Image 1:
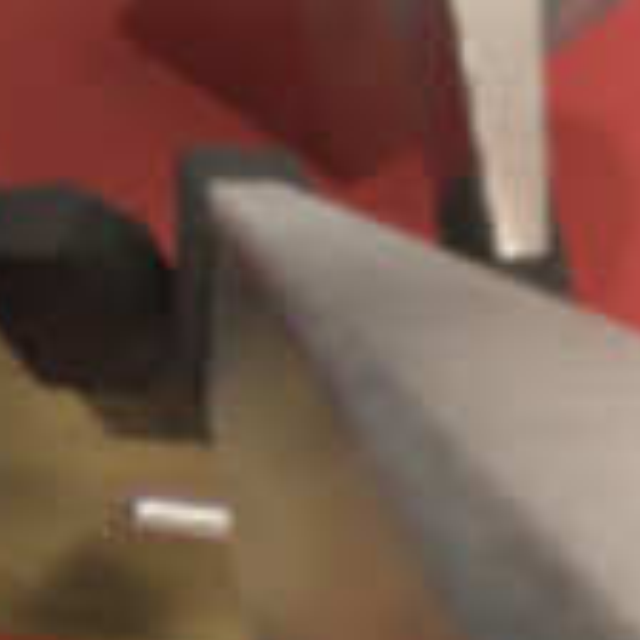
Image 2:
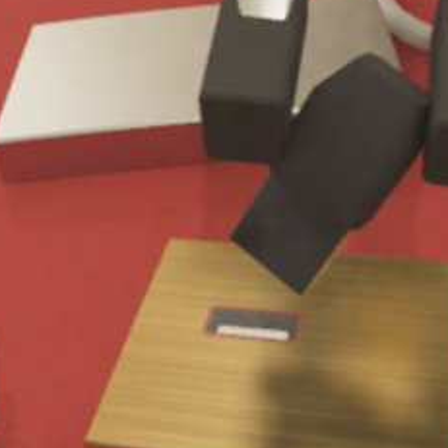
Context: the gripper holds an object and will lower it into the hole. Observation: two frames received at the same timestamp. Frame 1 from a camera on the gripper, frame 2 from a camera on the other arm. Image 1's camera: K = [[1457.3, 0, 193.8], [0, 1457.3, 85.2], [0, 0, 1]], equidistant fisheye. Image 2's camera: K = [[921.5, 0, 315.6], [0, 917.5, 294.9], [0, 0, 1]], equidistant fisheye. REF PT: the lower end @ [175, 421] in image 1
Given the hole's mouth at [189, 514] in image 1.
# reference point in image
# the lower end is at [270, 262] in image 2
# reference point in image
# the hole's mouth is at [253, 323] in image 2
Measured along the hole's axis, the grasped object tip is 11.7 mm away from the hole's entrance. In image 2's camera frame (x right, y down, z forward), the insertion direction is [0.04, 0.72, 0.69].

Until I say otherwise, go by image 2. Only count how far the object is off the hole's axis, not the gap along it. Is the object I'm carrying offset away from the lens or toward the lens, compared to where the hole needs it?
It's offset toward the lens.
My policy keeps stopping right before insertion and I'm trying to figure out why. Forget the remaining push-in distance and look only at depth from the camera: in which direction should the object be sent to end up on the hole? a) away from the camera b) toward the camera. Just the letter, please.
a
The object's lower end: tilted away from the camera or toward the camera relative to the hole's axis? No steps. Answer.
toward
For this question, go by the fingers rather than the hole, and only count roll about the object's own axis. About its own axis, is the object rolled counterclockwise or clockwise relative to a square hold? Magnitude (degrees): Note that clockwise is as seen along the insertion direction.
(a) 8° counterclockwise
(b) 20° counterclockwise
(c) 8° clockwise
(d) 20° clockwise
d
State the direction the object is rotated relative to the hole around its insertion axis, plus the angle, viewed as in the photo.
clockwise, 18°
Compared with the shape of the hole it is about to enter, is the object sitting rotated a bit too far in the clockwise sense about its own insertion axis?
Yes
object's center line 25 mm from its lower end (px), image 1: [51, 254]
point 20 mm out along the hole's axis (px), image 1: [229, 357]
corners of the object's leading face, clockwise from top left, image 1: [124, 397], [242, 403], [229, 447], [109, 439]
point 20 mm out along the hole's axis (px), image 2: [239, 209]
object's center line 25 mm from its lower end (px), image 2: [375, 108]
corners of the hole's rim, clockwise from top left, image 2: [214, 307], [300, 315], [293, 340], [206, 331]
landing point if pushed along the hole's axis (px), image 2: [276, 326]
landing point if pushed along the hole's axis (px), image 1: [155, 509]
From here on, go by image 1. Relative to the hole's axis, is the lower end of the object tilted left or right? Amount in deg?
right, 29°
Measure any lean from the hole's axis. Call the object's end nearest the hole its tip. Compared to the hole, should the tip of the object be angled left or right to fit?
Left.
